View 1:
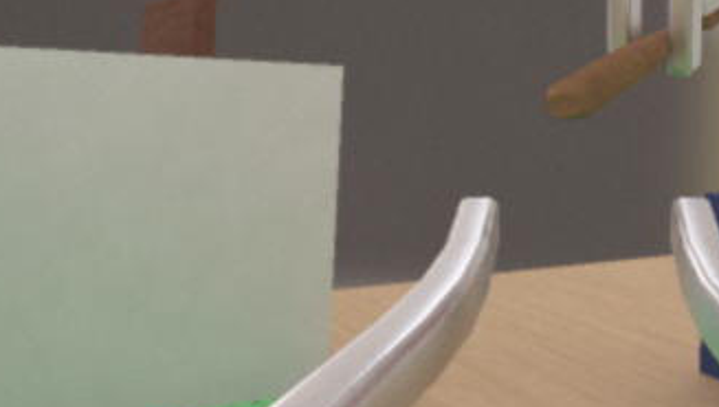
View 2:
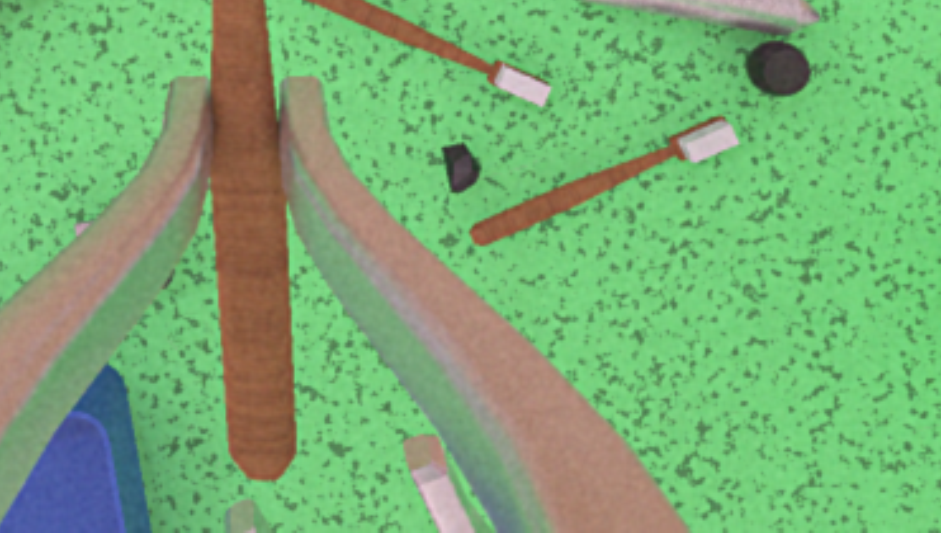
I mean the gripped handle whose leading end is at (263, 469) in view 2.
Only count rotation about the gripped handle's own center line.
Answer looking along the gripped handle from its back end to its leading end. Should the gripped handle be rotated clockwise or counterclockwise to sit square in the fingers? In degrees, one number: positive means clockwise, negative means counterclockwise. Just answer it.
-9
